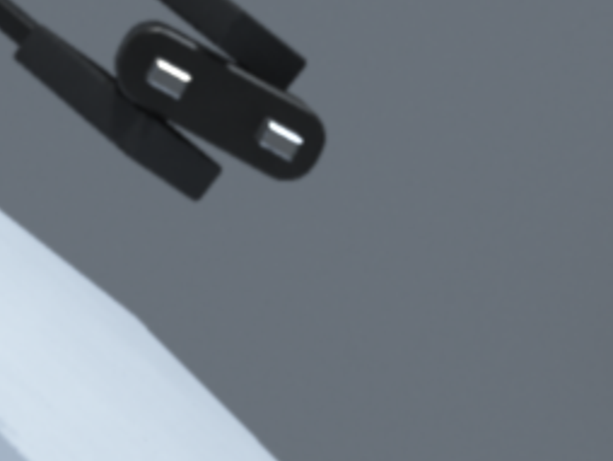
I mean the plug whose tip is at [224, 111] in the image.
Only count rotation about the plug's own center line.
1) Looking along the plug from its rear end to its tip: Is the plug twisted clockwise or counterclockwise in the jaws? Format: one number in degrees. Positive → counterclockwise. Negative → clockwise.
-9.2

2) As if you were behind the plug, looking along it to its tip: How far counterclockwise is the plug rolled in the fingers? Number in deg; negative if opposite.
-9.2

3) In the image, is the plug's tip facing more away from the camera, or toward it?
toward

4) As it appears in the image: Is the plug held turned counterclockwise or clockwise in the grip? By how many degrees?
counterclockwise, 9.2 degrees
